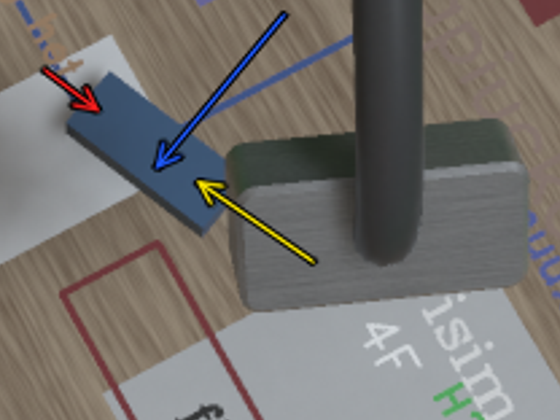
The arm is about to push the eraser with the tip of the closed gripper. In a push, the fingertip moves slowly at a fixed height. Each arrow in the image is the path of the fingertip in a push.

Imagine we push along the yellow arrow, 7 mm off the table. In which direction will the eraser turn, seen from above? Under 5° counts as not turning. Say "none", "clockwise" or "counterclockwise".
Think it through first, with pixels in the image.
The push goes from [313, 261] to [199, 182].
In the image, it goes mostly left.
The center of mass is at [155, 154].
The push's line passes through the center of mass.
Pushing left, through the center of mass, slides it with almost no turn.
Answer: none
